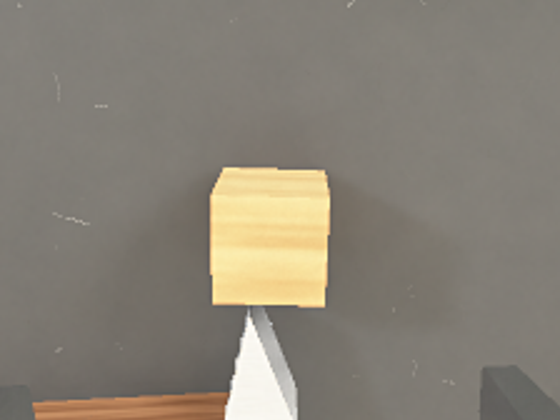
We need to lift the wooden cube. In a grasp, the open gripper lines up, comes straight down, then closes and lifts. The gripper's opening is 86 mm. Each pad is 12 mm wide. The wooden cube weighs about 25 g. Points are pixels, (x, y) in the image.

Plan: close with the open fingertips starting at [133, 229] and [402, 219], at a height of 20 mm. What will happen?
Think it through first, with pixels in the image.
Way in: clear.
The fingers overlap it by 14 mm from their tips.
Width at the pads: 34 mm
Once gripped, the pads press on it head-on.
Weight: about 25 g
Center of mass: [271, 233], 4 mm horizontally from the middle of where it's gripped
The pads can hold that.
Answer: It's held firmly, and lifts cleanly.
